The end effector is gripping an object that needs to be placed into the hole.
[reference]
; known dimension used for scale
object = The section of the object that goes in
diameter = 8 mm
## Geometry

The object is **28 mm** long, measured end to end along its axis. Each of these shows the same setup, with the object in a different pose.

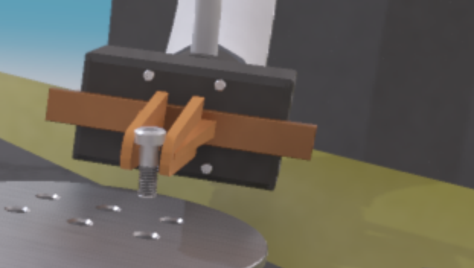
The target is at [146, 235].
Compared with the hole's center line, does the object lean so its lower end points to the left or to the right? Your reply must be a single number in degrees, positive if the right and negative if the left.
+3
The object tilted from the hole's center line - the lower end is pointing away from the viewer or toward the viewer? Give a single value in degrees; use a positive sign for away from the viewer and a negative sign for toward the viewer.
+2
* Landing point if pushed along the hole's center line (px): [142, 240]
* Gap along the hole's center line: 19.2 mm

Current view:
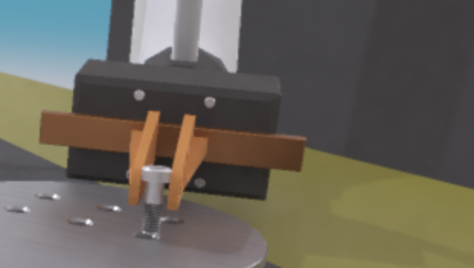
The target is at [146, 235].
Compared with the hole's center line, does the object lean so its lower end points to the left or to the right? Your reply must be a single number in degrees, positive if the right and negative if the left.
0
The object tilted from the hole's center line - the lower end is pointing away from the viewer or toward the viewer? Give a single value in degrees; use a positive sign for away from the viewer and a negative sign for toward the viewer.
-4
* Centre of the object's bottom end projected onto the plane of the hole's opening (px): [149, 236]
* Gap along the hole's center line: 1.8 mm

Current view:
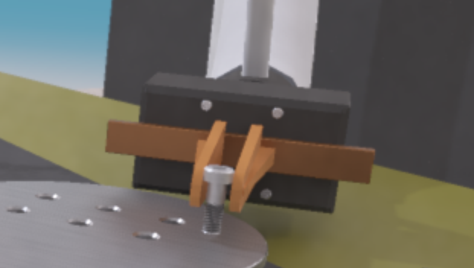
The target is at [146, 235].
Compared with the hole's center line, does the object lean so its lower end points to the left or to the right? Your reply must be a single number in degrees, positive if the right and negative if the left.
0
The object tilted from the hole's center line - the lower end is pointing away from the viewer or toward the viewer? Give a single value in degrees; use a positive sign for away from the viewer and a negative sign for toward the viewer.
-1
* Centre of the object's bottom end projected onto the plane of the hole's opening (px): [210, 239]
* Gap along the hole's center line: 3.2 mm

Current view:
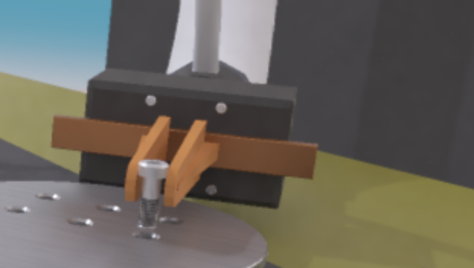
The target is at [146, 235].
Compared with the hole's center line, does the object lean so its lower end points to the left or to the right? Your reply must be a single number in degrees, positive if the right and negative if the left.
0
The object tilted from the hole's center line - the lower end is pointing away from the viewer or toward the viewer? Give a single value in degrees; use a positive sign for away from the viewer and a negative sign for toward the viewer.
0
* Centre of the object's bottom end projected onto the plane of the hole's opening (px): [146, 235]
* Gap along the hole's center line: 3.9 mm

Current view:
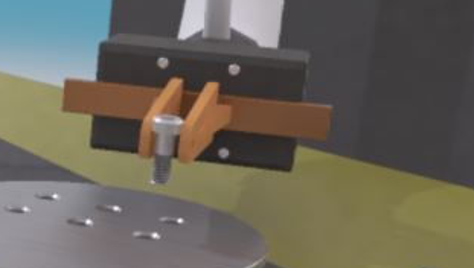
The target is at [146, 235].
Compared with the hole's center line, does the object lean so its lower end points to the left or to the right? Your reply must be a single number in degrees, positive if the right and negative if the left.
-1
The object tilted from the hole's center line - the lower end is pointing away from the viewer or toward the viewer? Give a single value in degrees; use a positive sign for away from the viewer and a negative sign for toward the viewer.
+3
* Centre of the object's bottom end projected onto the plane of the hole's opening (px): [153, 235]
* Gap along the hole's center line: 22.9 mm

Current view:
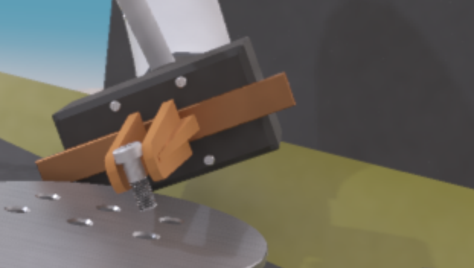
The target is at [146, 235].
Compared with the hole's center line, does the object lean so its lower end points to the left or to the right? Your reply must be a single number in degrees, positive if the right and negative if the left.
+26
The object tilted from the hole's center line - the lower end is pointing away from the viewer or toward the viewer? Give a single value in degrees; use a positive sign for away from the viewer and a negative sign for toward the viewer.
-4
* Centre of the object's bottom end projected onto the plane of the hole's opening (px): [145, 236]
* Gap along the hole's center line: 12.4 mm

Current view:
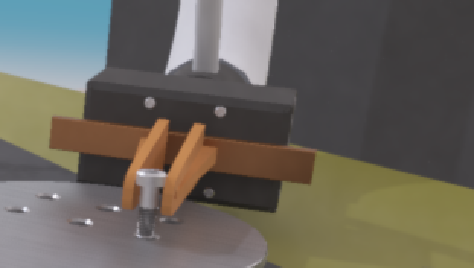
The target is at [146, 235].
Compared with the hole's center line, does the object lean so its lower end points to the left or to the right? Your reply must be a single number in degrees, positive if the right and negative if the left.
+1
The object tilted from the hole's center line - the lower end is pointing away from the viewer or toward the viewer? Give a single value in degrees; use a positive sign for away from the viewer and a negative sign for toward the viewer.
-1
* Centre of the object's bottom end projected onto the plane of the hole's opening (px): [145, 237]
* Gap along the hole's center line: 0.7 mm

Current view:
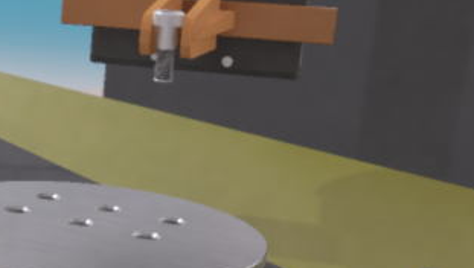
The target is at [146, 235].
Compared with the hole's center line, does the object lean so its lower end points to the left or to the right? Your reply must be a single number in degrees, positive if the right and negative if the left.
+1
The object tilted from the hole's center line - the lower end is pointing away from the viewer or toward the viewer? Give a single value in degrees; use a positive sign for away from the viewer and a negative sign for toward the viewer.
+1
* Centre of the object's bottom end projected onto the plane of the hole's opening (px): [146, 235]
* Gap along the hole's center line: 65.5 mm
